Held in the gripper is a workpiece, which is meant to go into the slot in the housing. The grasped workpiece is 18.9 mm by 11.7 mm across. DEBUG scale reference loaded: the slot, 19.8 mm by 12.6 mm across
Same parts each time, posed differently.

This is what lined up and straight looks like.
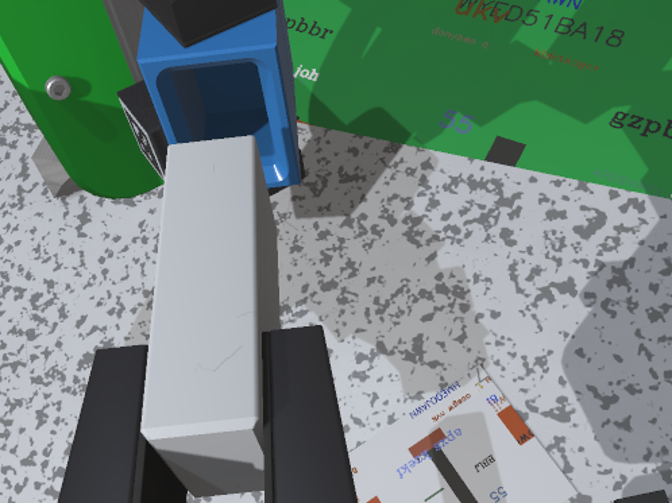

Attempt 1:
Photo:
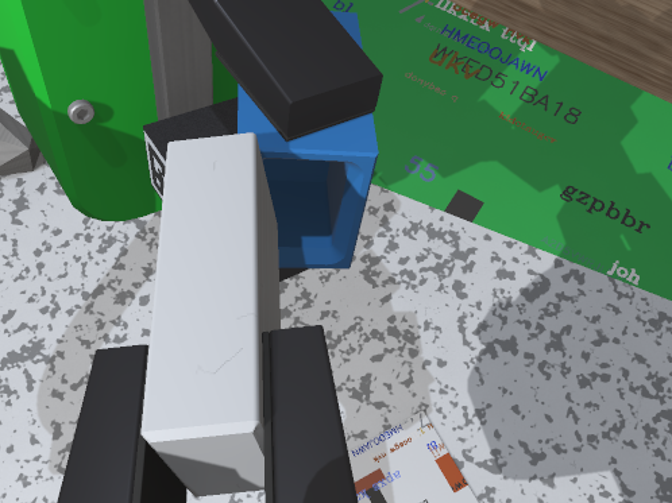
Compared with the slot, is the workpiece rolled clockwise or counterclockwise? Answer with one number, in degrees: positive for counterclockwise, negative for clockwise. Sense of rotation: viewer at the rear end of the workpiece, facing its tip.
+12
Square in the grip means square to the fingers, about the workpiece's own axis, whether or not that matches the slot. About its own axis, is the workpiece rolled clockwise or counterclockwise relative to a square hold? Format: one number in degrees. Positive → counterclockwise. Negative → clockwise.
0
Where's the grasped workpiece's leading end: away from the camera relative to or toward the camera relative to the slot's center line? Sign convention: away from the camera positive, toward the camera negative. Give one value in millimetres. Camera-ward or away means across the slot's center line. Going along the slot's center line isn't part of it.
-7.3
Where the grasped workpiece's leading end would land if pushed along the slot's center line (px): (227, 183)

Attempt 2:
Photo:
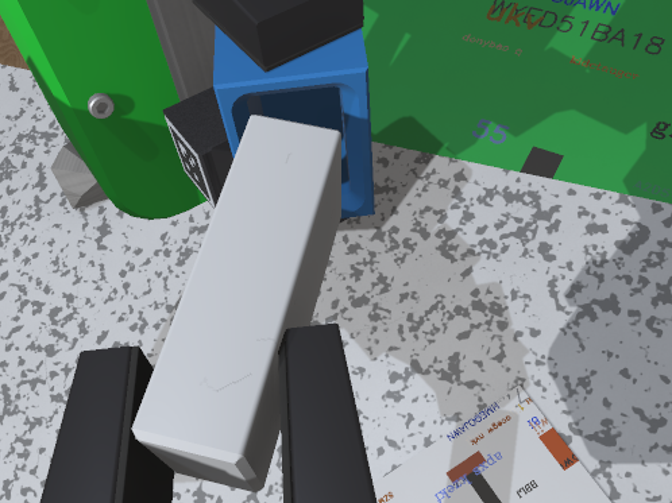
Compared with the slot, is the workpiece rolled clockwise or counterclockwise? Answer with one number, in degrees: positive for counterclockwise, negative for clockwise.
-5
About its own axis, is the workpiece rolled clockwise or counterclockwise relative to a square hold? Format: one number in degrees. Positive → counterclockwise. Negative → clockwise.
-4
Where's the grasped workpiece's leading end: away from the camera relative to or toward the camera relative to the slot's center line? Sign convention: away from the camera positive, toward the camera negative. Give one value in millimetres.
-1.8
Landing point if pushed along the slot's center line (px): (300, 149)

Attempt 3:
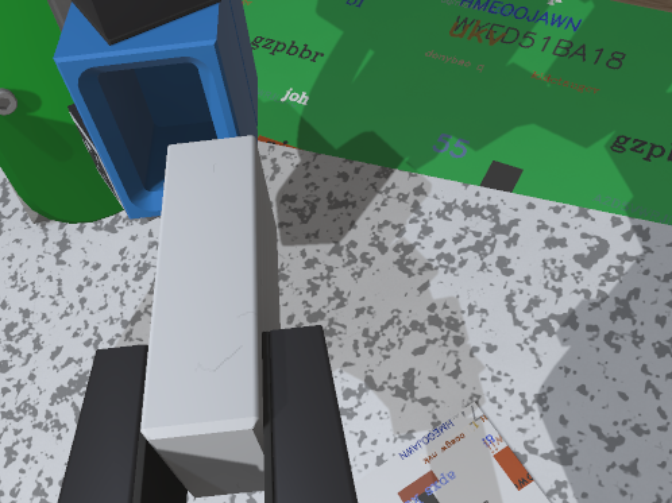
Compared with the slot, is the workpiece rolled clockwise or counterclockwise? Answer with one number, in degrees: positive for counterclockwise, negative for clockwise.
0
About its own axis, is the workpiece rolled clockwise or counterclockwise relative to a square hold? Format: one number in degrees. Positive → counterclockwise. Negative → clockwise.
0
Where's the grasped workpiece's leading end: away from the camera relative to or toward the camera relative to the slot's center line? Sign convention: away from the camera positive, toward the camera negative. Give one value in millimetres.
+6.1
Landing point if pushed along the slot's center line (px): (226, 184)

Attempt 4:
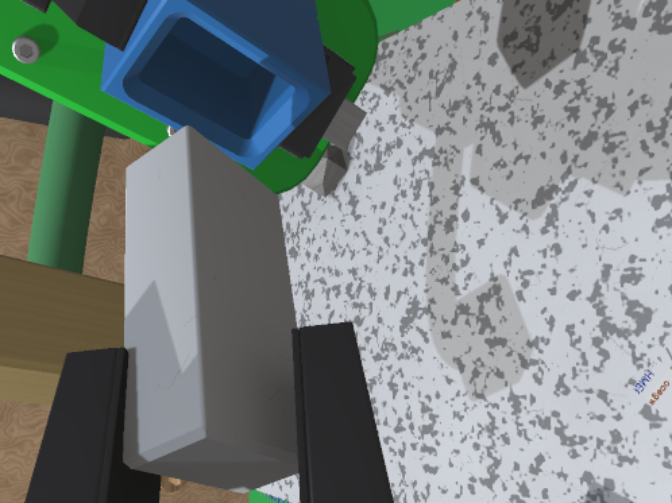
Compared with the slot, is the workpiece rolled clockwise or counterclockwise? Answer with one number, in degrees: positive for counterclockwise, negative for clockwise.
-14
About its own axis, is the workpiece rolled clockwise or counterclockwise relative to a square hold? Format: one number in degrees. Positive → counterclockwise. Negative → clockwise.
+29
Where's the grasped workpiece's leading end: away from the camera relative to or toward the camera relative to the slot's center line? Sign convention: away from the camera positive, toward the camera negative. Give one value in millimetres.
+5.0
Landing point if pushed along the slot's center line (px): (204, 120)

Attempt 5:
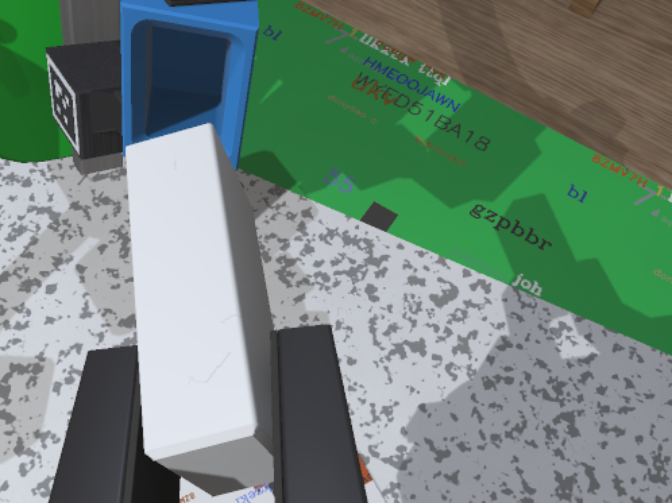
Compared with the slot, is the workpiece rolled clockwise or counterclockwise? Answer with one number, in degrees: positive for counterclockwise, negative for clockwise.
+25
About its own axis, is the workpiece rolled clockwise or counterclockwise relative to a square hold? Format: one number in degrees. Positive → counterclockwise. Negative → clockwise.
+6
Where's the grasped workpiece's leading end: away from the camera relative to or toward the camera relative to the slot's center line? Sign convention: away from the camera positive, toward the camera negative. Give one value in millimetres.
-0.6
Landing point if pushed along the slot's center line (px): (197, 96)

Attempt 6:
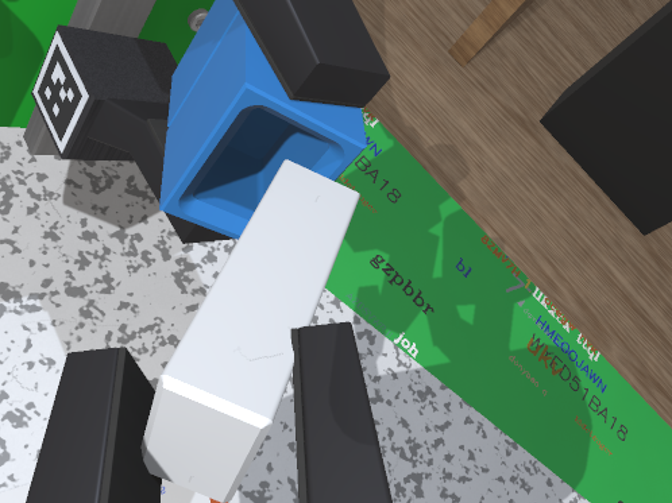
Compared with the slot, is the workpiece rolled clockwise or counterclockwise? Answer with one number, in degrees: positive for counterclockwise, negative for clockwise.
+16
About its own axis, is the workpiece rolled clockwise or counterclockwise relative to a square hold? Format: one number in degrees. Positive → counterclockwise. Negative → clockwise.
-26
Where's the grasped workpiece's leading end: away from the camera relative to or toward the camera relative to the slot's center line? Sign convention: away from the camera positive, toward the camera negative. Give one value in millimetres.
+5.0
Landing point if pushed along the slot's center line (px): (302, 204)

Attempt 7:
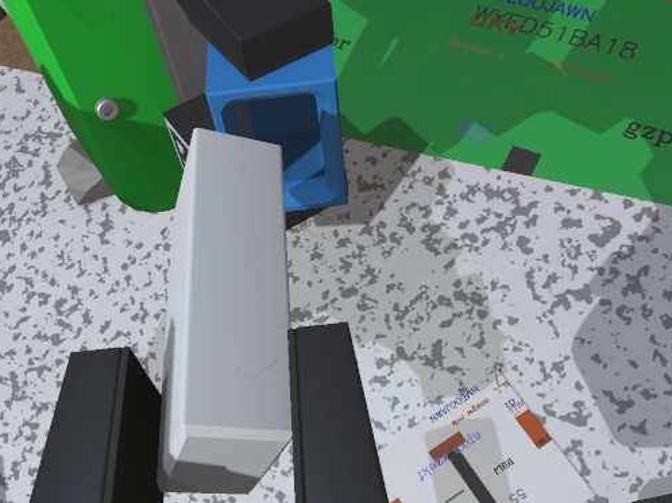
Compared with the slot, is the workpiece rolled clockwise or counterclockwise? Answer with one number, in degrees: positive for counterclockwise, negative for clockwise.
-25
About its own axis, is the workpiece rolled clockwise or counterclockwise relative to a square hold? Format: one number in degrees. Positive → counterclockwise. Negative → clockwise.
-25
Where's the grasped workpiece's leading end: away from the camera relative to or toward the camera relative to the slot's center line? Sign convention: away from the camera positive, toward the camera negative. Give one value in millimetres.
-6.9
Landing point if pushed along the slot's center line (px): (225, 120)
